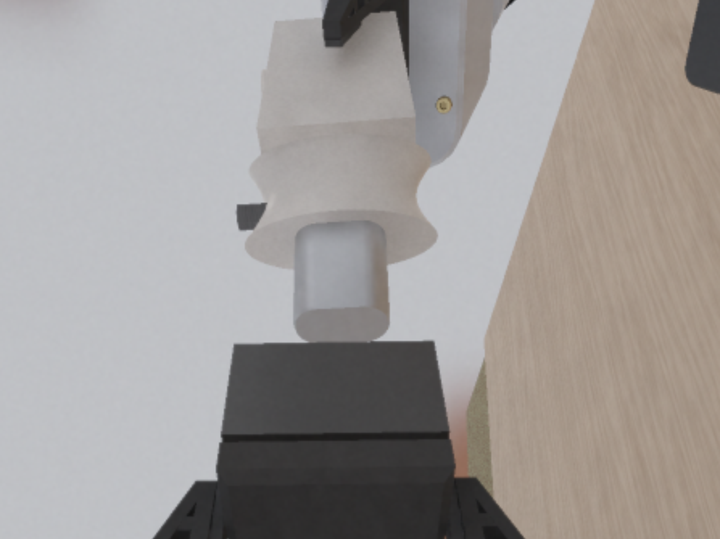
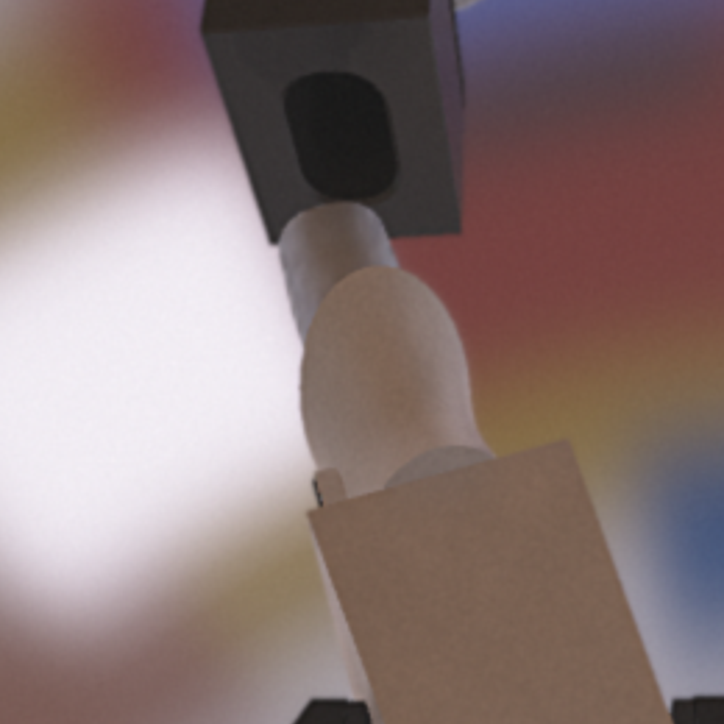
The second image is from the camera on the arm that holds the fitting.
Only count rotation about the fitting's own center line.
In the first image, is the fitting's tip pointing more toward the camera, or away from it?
toward
